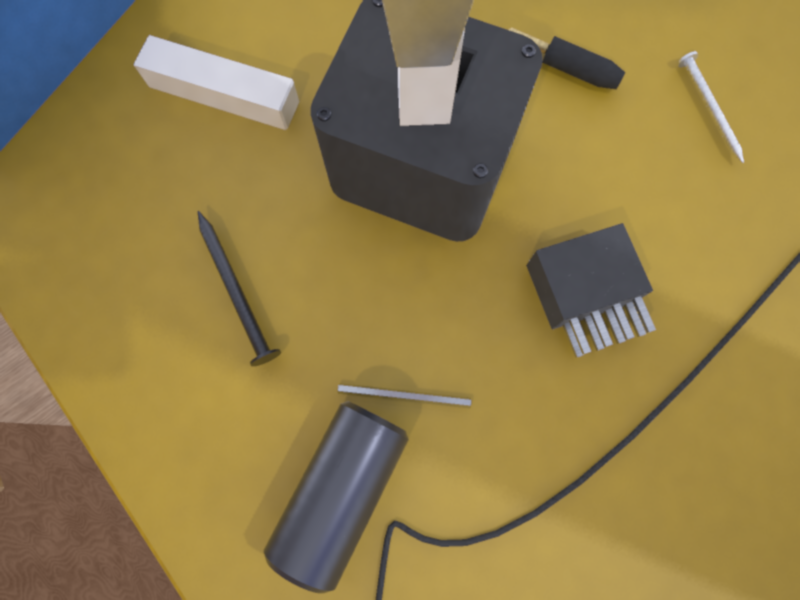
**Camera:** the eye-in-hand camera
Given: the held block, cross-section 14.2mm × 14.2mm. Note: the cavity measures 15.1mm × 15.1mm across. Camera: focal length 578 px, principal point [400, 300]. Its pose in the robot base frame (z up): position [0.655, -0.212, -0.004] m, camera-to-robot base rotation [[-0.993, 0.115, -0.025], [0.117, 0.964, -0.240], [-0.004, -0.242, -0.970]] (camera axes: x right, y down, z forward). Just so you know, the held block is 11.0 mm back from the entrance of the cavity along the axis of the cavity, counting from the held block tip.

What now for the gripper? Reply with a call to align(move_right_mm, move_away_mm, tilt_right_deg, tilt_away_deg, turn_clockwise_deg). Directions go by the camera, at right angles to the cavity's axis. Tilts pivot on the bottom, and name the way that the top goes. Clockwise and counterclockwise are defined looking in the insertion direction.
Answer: align(5.0, 21.8, 0, 0, 24)

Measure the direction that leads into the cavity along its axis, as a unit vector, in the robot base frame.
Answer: [0.00, 0.00, -1.00]

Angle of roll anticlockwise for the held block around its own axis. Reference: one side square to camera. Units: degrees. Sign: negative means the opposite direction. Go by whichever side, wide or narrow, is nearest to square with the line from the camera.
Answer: 7

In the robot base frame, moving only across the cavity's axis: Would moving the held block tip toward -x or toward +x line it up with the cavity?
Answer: -x

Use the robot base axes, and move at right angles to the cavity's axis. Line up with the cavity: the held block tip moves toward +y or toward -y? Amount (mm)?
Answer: -y, 20 mm

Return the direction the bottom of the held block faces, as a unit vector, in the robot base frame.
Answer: [0.00, 0.00, -1.00]
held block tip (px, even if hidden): [423, 104]
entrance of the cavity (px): [443, 63]
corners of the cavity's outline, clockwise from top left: [429, 37], [474, 52], [457, 91], [412, 75]
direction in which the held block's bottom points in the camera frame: [0.00, 0.24, 0.97]
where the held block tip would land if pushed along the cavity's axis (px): [422, 124]
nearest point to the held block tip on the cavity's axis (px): [446, 40]
